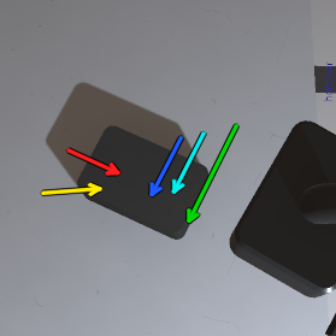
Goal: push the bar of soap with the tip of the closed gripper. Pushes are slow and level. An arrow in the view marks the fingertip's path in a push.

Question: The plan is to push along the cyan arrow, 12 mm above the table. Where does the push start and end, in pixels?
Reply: From [203, 133] to [174, 191]

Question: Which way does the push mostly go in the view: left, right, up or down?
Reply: down

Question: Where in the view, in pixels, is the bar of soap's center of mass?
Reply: [144, 182]

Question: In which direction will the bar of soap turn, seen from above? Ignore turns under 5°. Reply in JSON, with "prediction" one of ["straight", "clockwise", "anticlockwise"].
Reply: {"prediction": "clockwise"}
